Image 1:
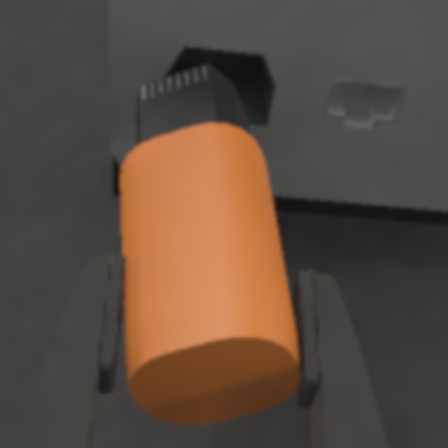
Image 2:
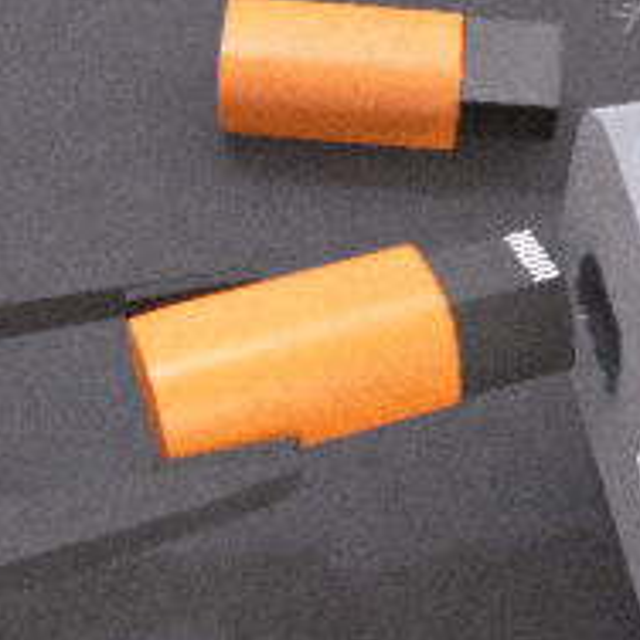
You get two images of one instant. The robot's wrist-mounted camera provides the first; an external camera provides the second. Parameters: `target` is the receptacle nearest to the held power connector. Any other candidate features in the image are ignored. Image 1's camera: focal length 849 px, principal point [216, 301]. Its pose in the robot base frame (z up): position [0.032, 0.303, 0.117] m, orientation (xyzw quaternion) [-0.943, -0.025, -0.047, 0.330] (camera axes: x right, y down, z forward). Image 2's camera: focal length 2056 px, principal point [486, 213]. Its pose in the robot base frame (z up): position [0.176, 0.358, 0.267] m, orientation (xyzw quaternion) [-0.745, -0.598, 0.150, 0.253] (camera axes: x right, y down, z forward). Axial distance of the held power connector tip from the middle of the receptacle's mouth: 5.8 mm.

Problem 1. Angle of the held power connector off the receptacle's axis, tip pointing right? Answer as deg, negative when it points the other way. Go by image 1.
-6
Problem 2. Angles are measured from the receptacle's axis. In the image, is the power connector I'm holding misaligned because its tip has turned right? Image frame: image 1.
No
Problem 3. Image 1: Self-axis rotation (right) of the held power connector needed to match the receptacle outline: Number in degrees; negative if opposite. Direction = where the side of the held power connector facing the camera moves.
24
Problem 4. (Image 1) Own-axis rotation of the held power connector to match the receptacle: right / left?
Right
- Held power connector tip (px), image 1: [187, 105]
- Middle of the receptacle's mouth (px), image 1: [219, 87]
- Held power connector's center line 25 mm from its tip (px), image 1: [197, 208]
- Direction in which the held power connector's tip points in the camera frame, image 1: [-0.09, -0.79, 0.61]
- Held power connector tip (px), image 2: [549, 292]
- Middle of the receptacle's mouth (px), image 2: [600, 318]
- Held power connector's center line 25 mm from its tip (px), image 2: [381, 337]
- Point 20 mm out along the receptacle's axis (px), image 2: [461, 342]
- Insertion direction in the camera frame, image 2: [0.97, -0.16, 0.20]
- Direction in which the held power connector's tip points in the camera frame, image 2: [0.94, -0.24, 0.25]
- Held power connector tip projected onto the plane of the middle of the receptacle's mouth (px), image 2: [589, 285]
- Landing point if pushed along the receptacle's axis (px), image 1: [188, 84]
